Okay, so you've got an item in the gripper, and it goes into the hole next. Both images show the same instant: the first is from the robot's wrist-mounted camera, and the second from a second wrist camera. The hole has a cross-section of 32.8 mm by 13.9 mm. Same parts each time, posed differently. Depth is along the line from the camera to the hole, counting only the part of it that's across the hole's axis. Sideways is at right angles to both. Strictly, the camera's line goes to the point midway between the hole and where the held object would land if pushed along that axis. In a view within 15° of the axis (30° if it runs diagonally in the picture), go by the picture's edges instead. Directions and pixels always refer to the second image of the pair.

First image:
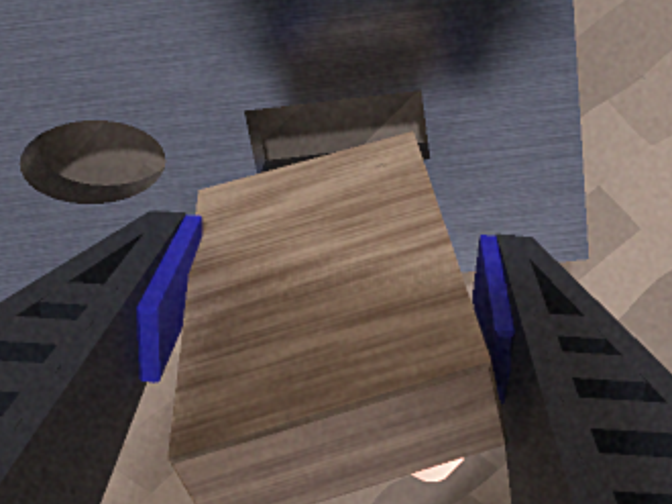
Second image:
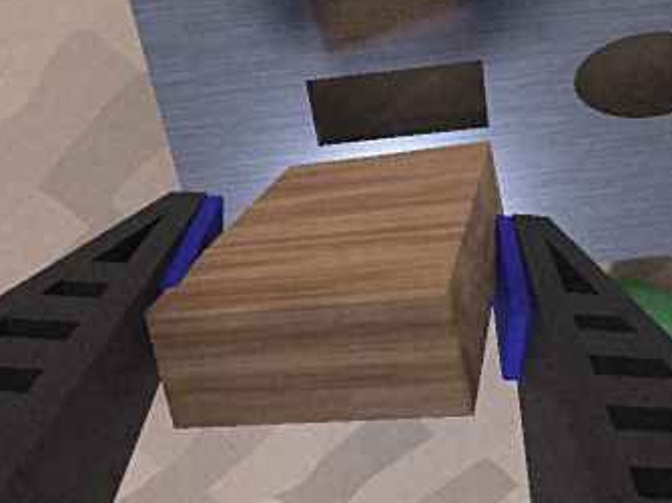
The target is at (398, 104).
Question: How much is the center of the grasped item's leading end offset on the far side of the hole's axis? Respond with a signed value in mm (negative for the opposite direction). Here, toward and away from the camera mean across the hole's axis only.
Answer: 2.5
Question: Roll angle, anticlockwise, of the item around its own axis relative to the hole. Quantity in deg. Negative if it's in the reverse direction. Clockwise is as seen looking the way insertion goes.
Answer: 5
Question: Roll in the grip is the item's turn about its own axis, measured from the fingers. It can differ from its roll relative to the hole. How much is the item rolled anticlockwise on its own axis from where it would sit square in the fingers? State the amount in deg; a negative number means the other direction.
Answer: 16
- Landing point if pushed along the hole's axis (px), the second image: (400, 116)

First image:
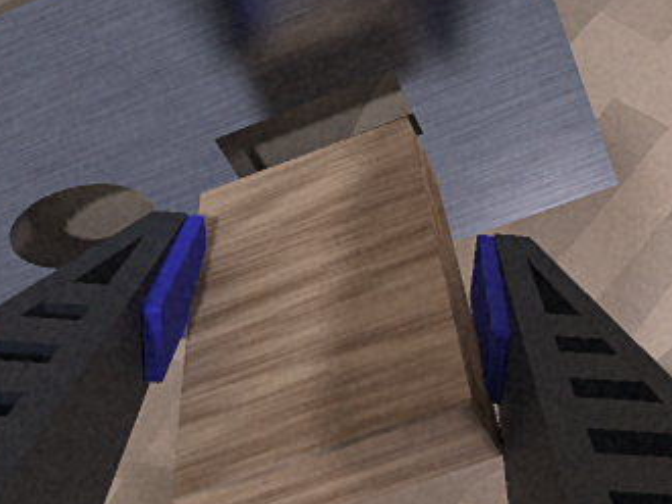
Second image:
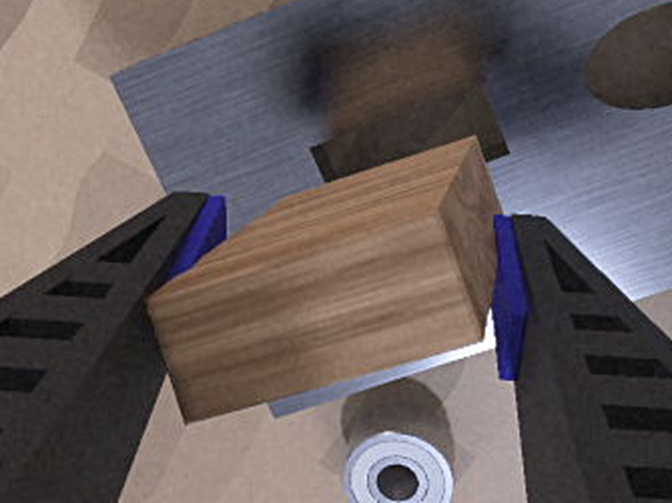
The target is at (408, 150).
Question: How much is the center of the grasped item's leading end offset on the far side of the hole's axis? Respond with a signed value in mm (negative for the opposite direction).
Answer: 3.3
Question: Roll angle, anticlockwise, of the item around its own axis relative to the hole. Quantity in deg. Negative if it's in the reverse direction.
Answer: -2
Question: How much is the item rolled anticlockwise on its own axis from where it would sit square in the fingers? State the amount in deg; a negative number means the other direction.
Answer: 24
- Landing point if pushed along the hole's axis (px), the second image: (402, 167)

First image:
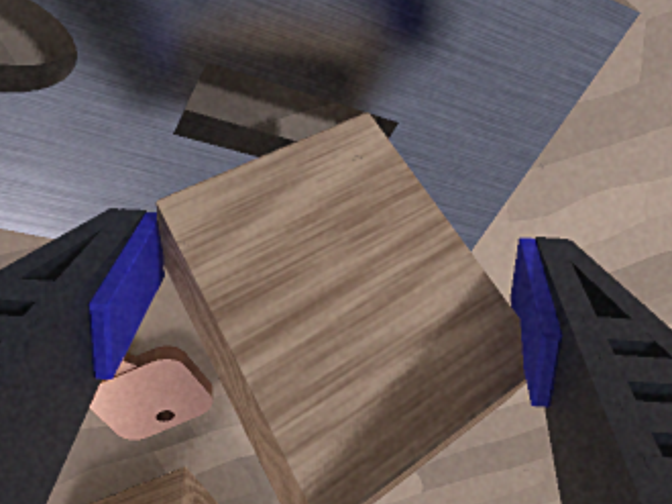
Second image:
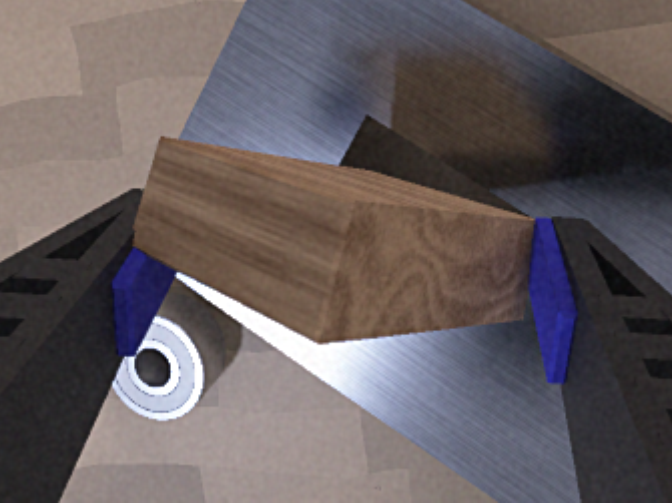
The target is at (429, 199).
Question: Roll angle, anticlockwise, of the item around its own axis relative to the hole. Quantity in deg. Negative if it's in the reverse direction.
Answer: 23
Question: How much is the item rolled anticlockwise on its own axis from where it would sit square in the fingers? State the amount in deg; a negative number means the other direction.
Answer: -12
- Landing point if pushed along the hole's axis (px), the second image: (455, 208)

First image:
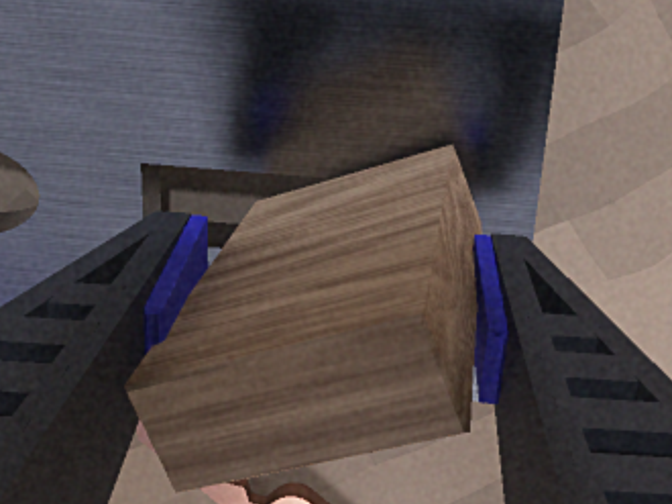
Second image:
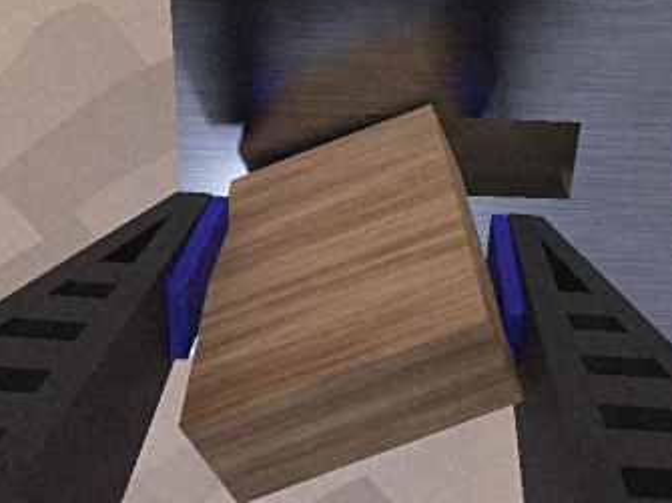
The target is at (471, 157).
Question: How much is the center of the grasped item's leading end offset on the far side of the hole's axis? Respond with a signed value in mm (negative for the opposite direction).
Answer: 1.0
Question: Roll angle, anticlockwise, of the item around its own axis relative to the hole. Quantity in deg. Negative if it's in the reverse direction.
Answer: 24
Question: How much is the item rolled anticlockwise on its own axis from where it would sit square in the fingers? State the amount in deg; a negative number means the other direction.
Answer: 24
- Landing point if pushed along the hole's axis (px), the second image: (348, 168)

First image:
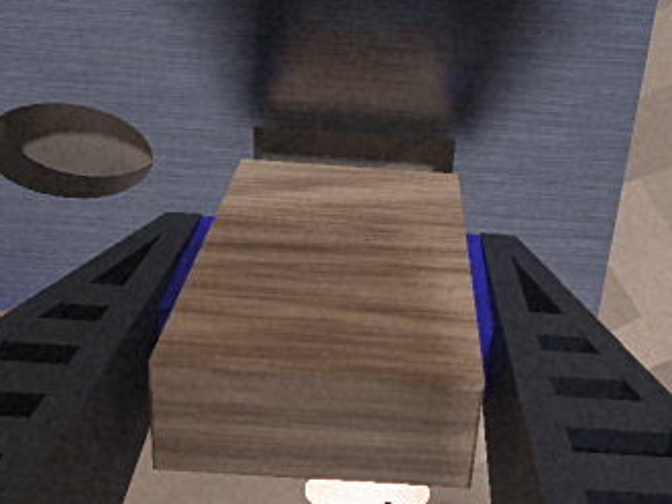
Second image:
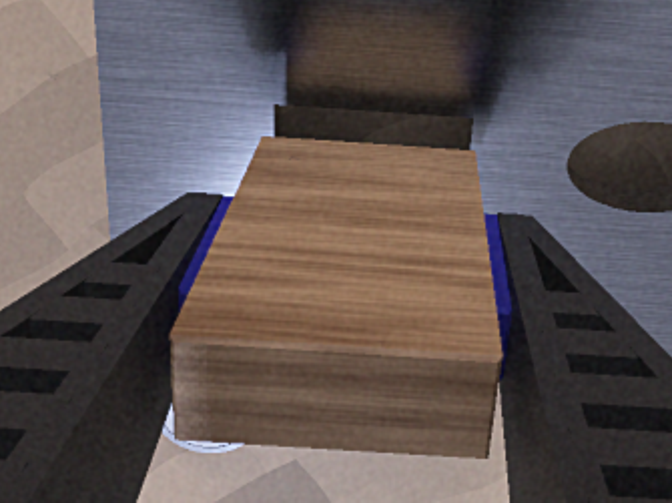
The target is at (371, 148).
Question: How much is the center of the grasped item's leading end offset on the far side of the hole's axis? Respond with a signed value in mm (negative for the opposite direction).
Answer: 0.0
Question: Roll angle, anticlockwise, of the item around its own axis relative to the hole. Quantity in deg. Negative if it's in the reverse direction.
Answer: 0
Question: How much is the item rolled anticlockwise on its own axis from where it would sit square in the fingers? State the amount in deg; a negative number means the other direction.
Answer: 0
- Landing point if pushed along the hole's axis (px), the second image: (371, 148)

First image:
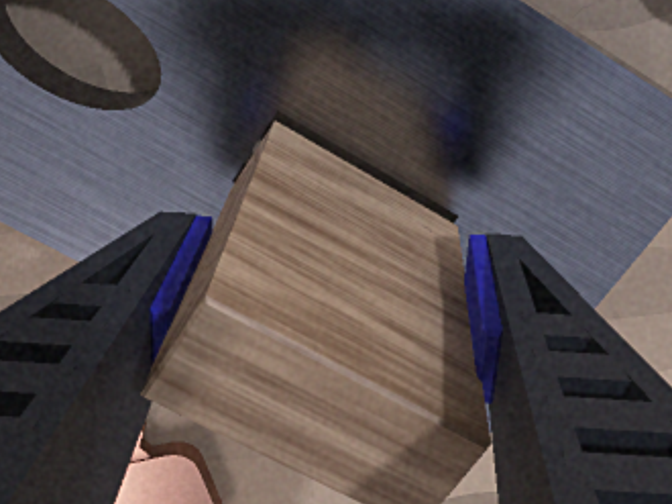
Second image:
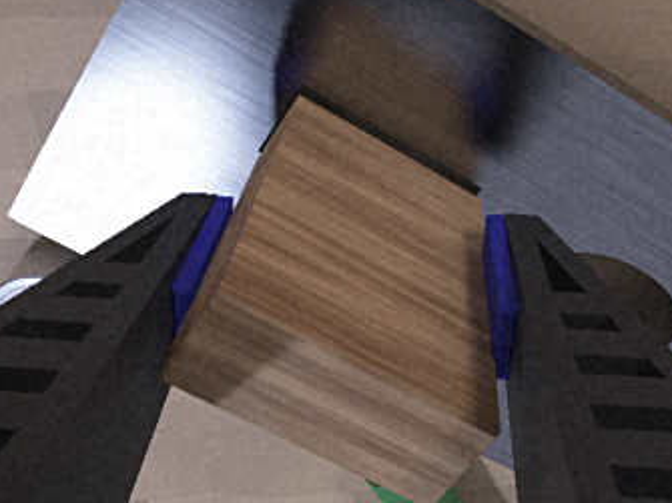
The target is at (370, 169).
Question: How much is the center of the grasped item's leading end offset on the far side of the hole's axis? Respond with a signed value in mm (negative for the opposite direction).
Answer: 0.0
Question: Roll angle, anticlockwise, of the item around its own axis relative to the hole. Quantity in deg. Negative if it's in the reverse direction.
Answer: 0
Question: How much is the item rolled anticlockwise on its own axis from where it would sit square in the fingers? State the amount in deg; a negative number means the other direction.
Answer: -29
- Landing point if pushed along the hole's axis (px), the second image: (370, 170)
